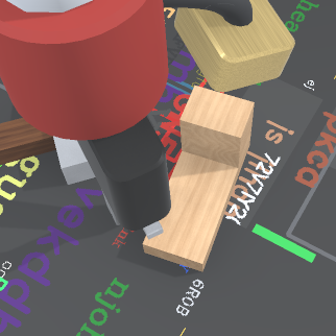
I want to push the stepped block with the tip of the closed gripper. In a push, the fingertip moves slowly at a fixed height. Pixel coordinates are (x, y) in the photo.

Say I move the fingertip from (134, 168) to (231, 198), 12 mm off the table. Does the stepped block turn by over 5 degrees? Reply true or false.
true
